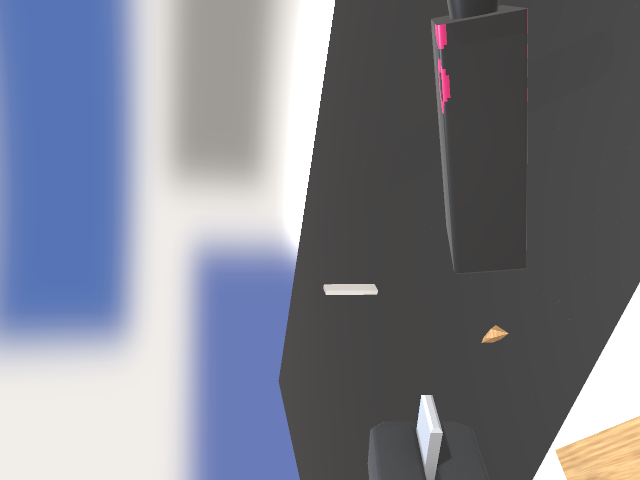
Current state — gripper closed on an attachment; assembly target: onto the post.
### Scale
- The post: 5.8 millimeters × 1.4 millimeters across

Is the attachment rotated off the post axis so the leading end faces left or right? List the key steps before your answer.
Leading end at (482,246)
20 mm back along its center line: (473,29)
If it were straight, that would be at (522,25)
The difference has a component of 48.2 px left
At about 13.08 px/mm, that's 48.2 / 13.08 = 3.7 mm
Its rear end leans asin(3.7 / 20) = 11° that way, so its leading end points right
Answer: Right

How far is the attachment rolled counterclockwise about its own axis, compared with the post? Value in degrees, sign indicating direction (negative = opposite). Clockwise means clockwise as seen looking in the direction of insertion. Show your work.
Across its leading end, its midline runs from (449,248) to (515,243)
Matched to the post, that would run from (450,251) to (514,241)
So it's rolled about 9° clockwise
Answer: -9

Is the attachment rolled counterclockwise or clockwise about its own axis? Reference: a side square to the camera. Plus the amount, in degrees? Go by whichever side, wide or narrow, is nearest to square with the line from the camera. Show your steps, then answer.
Across its leading end, its midline runs from (449,248) to (515,243)
Square to the camera, that would run from (449,247) to (516,245)
So it's rolled about 7° counterclockwise
Answer: Counterclockwise, 7°

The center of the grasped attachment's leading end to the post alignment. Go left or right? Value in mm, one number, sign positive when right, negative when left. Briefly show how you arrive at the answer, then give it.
Leading end at (482,246), post at (431,411)
Gap along the axis ≈ 23.1 mm
Pushed straight on, it lands at (451,411)
Its miss has a component of 19.9 px right
Scale that way ≈ 8.59 px/mm
Offset = 19.9 / 8.59 = 2.3 mm
Answer: -2.3
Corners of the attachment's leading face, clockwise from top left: (446,226), (505,220), (527,271), (454,276)
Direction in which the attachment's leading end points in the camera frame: [0.18, 0.89, 0.43]
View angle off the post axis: 44°
